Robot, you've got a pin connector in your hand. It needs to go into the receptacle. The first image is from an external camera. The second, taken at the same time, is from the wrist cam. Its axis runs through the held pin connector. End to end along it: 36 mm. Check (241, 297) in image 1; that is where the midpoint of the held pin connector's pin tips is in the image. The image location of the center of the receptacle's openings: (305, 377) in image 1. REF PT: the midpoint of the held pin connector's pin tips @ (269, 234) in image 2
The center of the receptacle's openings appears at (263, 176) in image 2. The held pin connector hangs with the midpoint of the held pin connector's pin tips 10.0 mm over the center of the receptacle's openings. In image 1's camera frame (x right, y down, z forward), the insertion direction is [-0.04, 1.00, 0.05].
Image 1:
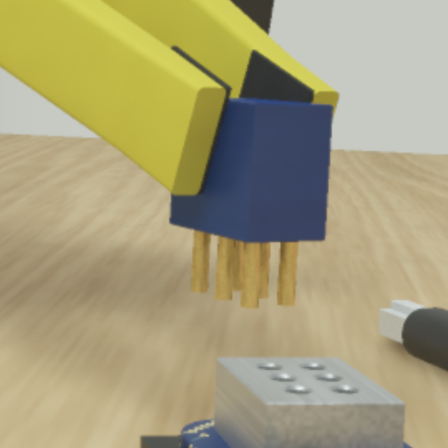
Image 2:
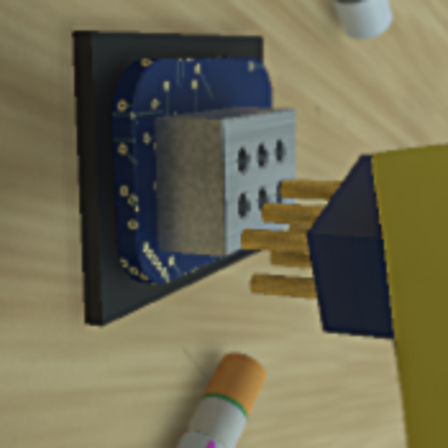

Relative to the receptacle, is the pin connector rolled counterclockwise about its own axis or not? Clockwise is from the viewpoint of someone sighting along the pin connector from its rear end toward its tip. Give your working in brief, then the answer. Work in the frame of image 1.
Across its tip, its midline runs from (218, 299) to (263, 296)
Matched to the receptacle, that would run from (214, 297) to (268, 298)
So it's rolled about 20° counterclockwise
Answer: yes
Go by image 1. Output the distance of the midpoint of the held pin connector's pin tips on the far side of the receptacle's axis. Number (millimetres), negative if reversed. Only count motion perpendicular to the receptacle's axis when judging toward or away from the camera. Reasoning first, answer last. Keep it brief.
Image 1: tip at (241, 297), receptacle at (305, 377)
Image 2: tip at (269, 234), receptacle at (263, 176)
Let g be the gap along the axis, d the offset away from image 1's camera, and s the offset to the right in image 1
s ≈ -11.9 mm
In image 1 it looks 13.5 mm out along the axis: 0.97 g + 0.23 d + 0.01 s = 13.5
In image 2 it looks 1.4 mm out along the axis: 0.91 g - 0.41 d + 0.06 s = 1.4
Solving: g = 10.0 mm, d = 17.0 mm
Answer: 17.0
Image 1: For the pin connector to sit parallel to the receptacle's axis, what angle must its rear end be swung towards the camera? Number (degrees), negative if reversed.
0
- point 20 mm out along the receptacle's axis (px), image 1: (311, 260)
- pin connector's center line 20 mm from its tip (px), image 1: (247, 189)
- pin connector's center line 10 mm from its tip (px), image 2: (328, 238)
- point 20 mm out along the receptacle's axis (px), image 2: (369, 182)
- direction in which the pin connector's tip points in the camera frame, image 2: [-0.92, -0.05, 0.38]
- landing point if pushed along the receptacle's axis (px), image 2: (213, 230)
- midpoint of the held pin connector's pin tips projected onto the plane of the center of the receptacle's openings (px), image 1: (239, 351)
